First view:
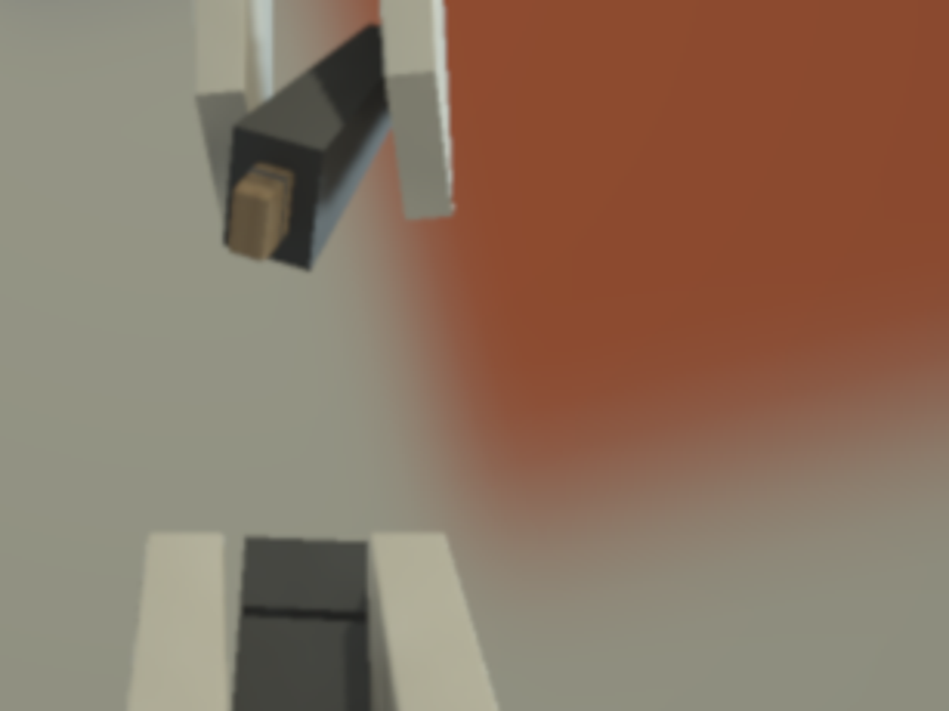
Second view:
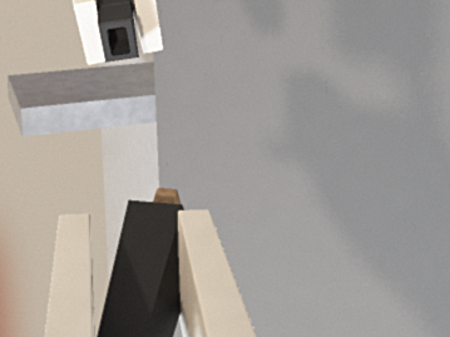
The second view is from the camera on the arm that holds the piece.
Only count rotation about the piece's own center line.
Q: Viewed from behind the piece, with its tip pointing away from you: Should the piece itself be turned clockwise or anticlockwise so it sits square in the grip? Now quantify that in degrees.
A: clockwise, 14°
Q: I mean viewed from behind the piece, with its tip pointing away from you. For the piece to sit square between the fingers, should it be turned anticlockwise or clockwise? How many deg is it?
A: clockwise, 14°
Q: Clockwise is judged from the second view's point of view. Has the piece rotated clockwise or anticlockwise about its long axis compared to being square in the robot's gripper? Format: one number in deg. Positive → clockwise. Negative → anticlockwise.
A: -14
